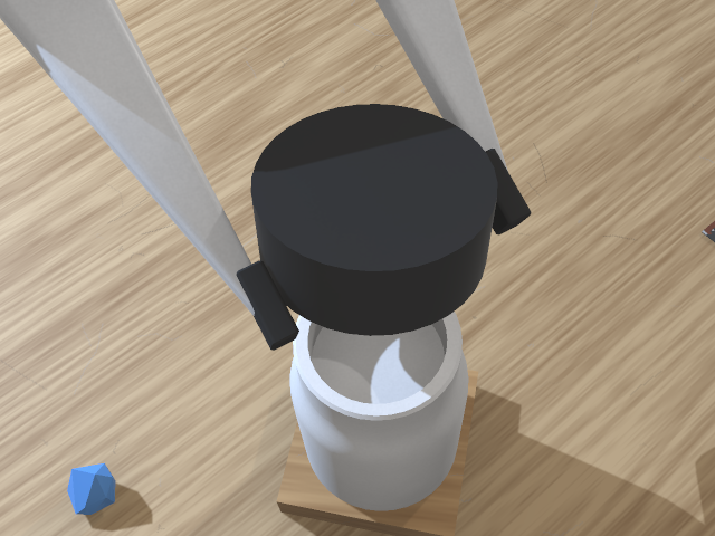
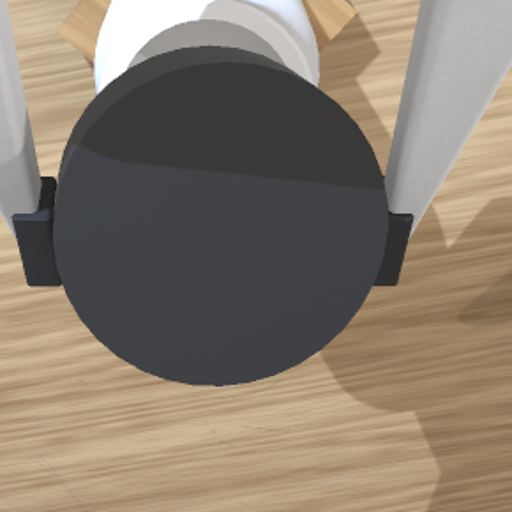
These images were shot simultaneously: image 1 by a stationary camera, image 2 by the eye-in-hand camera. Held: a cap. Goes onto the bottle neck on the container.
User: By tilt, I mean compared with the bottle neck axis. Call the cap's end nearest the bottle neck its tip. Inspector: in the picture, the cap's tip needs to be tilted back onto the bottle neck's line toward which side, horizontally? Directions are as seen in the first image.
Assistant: Right

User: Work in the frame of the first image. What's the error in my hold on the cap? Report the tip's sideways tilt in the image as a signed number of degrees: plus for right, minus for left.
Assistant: -2°

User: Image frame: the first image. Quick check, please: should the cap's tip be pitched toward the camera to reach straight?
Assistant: No

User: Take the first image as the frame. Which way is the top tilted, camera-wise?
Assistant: Away from the camera.

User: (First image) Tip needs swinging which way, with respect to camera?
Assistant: Away from the camera.
